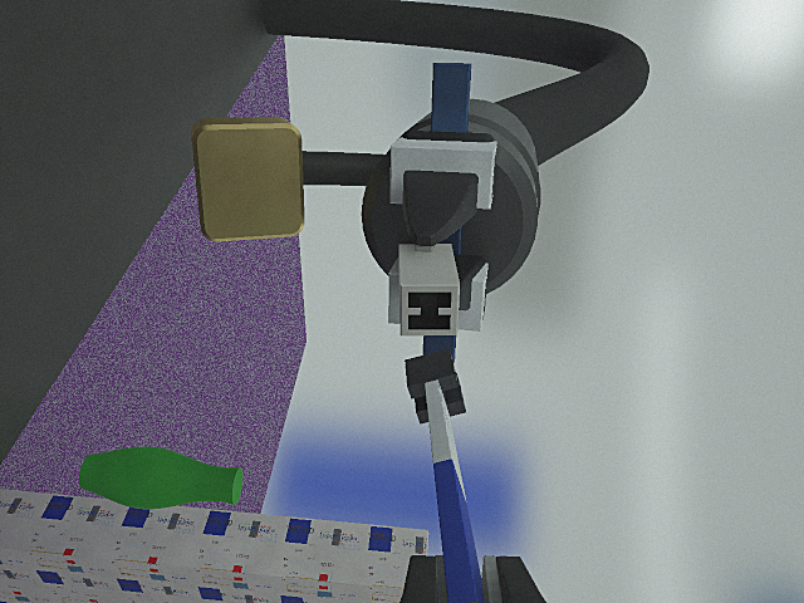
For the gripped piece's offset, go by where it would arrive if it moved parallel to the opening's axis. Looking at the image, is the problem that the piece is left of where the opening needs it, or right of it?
It's left of it.

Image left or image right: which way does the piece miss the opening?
Image left

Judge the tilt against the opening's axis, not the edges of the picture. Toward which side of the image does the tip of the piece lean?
Left

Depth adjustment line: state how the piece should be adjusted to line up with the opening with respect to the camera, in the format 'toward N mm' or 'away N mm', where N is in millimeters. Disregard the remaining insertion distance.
away 2.7 mm

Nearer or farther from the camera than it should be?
nearer

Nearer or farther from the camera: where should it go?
farther

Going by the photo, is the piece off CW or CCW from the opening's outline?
It's off 16° CCW.
